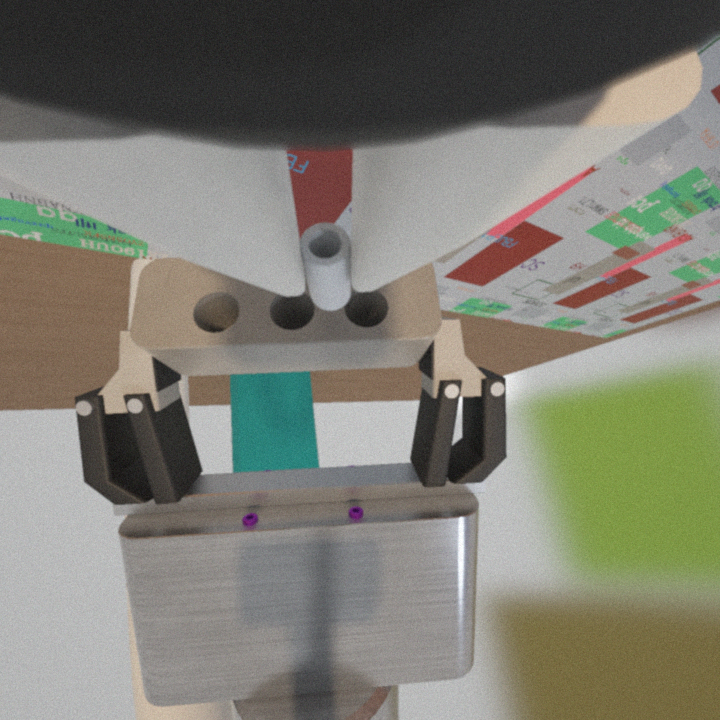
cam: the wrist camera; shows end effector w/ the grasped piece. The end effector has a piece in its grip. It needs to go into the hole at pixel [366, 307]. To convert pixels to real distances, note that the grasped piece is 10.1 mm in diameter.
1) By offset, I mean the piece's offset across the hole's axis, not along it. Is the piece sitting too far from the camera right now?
No

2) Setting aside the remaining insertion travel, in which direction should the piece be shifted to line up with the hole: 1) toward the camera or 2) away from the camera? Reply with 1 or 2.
2

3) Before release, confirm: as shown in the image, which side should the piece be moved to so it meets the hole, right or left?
Right

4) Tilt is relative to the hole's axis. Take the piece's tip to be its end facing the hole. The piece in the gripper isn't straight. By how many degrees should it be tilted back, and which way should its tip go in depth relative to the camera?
4°, tip toward the camera

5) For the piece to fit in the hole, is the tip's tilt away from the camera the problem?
Yes

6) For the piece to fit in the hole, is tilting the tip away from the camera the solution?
No
